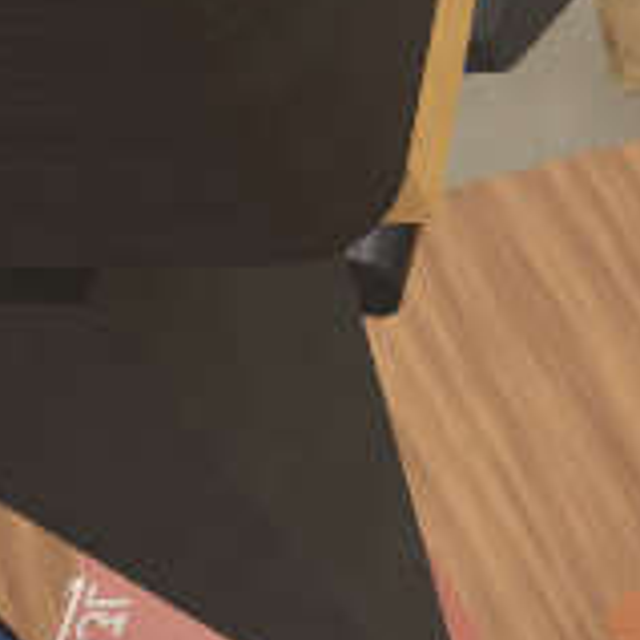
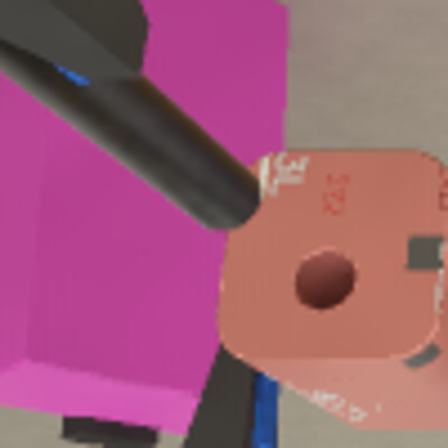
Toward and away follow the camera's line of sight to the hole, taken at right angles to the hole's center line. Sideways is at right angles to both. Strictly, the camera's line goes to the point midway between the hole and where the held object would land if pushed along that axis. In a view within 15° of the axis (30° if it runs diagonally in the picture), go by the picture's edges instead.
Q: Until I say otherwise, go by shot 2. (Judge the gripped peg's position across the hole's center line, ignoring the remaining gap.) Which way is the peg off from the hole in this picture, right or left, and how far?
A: Right, 2.2 mm

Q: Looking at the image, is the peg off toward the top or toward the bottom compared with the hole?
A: It's off toward the bottom of the image.

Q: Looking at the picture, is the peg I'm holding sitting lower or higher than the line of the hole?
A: lower
